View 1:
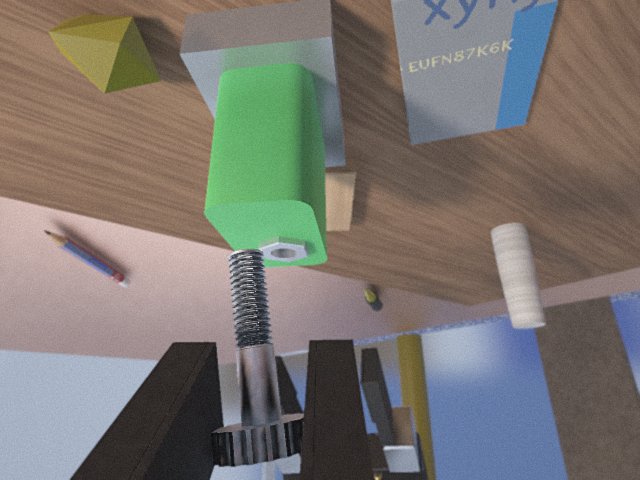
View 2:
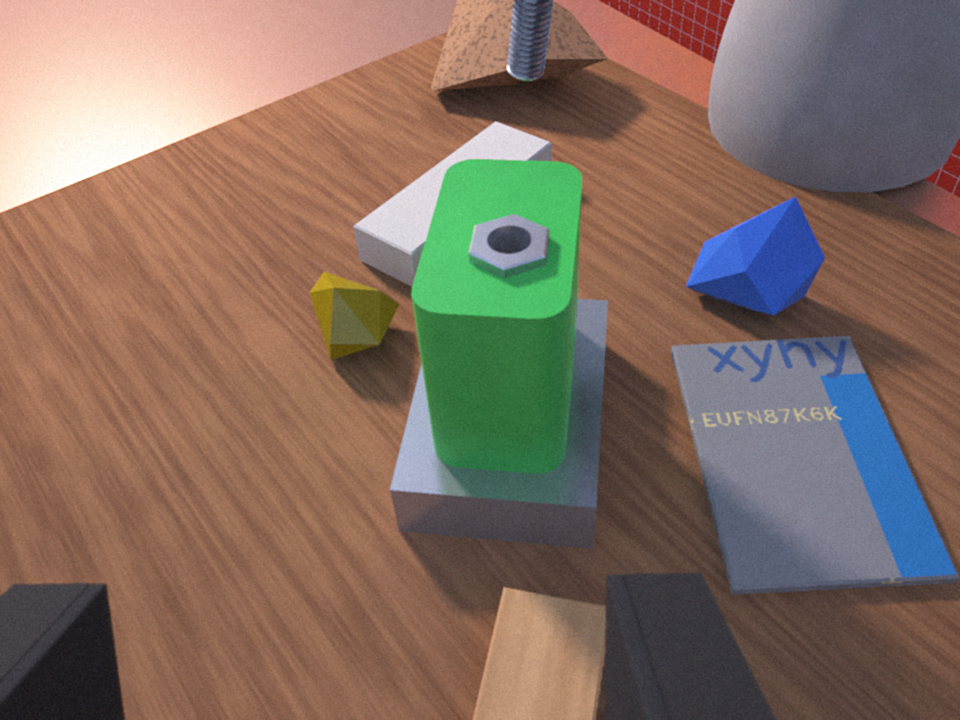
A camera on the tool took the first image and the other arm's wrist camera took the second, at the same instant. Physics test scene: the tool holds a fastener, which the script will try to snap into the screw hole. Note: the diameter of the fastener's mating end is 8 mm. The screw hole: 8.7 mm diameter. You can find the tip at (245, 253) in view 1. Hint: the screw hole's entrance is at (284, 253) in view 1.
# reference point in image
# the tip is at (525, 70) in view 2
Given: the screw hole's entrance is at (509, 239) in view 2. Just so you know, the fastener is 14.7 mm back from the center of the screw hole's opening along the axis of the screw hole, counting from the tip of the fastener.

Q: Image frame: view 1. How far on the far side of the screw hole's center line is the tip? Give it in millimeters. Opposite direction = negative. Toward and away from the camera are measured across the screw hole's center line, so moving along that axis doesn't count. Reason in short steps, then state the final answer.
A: View 1: tip at (245, 253), screw hole at (284, 253)
View 2: tip at (525, 70), screw hole at (509, 239)
Let g be the gap along the axis, d the offset away from view 1's camera, and s the offset to the right in view 1
s ≈ -9.9 mm
In view 1 it looks 0.3 mm out along the axis: 0.93 g + 0.36 d + 0.02 s = 0.3
In view 2 it looks 34.9 mm out along the axis: 0.78 g - 0.58 d - 0.24 s = 34.9
Solving: g = 14.6 mm, d = -36.4 mm
So: -36.4
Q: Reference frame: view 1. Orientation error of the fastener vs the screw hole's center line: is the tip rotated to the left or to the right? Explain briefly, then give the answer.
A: Tip at (245, 253)
30 mm back along its center line: (259, 397)
If it were straight, that would be at (236, 399)
The difference has a component of 22.5 px to the right
At about 5.21 px/mm, that's 22.5 / 5.21 = 4.3 mm
Its back end leans asin(4.3 / 30) = 8° that way, so its tip points to the left
So: Left
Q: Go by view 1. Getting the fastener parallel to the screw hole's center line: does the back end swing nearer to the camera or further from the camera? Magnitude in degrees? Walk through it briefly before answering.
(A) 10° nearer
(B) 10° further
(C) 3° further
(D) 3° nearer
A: If it were straight, the fastener would be seen about 69° from end-on
It's seen about 72° from end-on
Its back end leans 72 - 69 = 3° further from the camera, so its tip points nearer to the camera
So: D
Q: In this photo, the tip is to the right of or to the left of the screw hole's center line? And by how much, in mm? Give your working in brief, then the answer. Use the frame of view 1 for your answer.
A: Tip at (245, 253), screw hole at (284, 253)
Gap along the axis ≈ 14.7 mm
Pushed straight in, it lands at (249, 195)
Its miss has a component of 35.9 px to the left
Scale that way ≈ 3.61 px/mm
Offset = 35.9 / 3.61 = 9.9 mm
So: Left, 9.9 mm
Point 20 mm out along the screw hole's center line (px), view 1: (282, 315)
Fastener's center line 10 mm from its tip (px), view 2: (530, 26)
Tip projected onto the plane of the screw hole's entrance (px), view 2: (526, 131)
